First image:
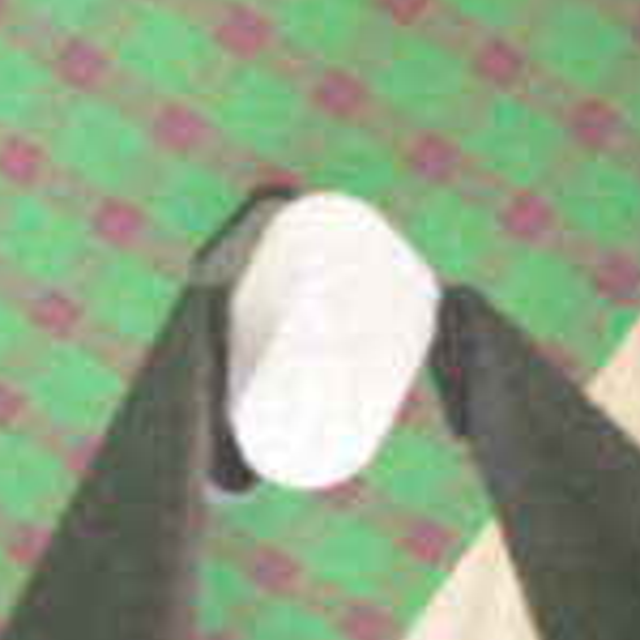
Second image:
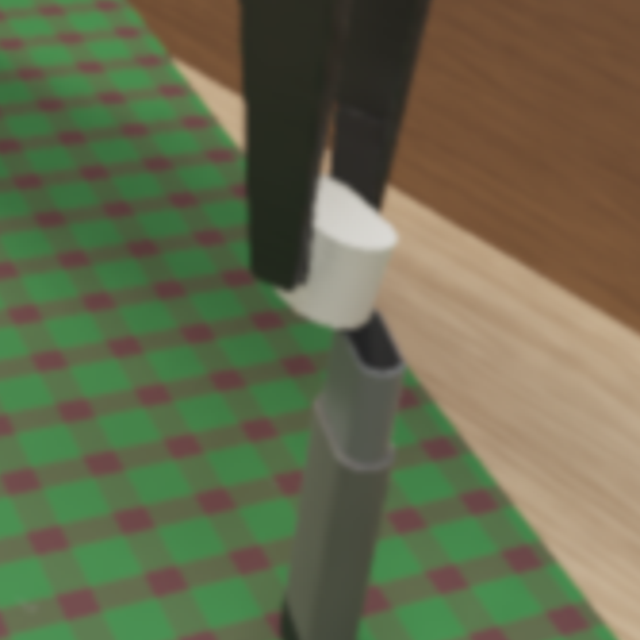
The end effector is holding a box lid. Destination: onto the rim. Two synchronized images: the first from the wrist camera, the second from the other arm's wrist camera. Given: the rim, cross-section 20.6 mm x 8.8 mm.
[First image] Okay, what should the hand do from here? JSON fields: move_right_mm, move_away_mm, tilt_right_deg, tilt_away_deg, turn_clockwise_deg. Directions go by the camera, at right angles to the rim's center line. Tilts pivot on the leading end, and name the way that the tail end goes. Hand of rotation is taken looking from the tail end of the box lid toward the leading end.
{"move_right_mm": -5.8, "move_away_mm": 15.0, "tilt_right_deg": -10, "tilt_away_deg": -6, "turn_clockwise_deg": 18}
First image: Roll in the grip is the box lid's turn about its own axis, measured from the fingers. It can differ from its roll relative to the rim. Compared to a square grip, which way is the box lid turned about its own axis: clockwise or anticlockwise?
Clockwise
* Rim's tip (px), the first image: [265, 431]
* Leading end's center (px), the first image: [301, 307]
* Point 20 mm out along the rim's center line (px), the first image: [271, 510]
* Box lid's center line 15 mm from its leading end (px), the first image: [337, 362]
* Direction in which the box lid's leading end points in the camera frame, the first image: [-0.21, -0.26, 0.94]
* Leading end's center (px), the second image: [308, 286]
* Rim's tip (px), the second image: [370, 338]
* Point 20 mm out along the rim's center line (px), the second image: [387, 243]
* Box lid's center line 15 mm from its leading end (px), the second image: [332, 212]
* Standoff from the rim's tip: 1.7 mm
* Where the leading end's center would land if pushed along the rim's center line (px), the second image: [307, 294]
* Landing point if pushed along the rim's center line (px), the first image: [300, 302]
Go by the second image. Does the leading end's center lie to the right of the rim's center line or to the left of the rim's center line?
Left
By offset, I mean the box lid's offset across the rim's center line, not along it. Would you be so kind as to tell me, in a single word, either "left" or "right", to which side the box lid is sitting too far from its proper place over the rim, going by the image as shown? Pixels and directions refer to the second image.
left
